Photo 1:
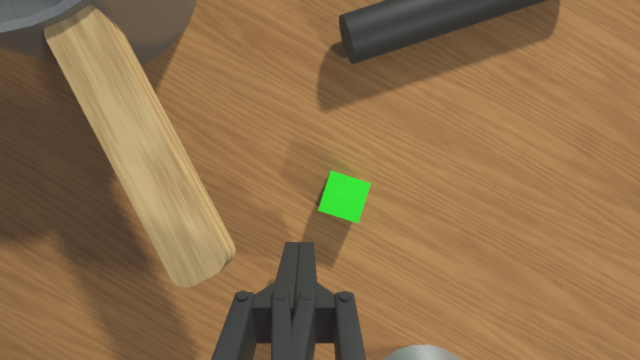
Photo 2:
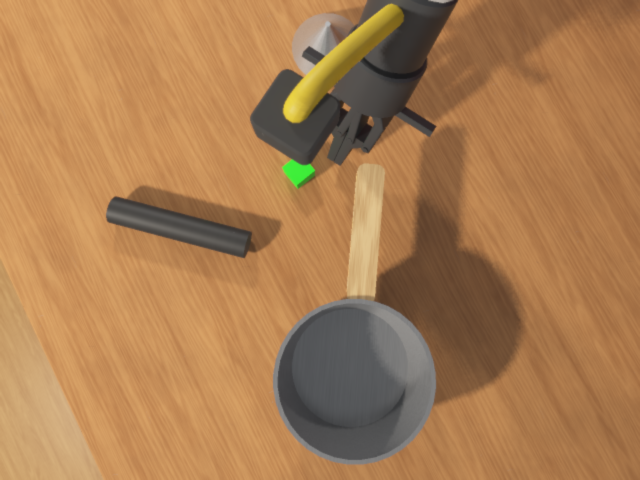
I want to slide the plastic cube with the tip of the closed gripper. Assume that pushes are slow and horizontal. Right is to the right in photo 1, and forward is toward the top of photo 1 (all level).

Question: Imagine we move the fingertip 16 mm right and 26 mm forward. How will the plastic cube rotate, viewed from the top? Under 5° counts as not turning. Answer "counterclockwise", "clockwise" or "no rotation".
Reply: clockwise
